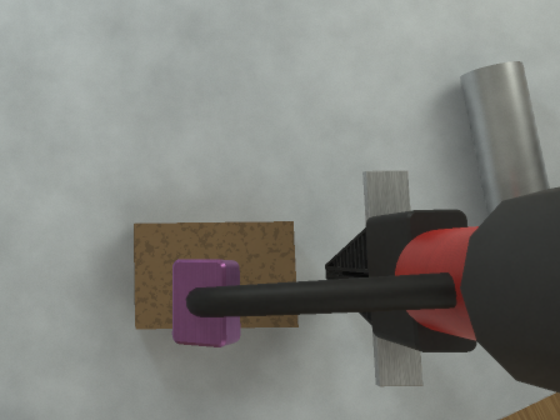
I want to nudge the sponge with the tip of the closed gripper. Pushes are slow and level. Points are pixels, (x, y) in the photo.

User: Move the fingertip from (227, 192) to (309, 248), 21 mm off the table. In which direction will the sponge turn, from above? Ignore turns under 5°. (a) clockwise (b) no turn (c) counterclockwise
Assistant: a

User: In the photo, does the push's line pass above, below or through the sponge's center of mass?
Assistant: Above it

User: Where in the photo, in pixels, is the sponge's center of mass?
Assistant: (212, 274)

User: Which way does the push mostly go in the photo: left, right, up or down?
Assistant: right
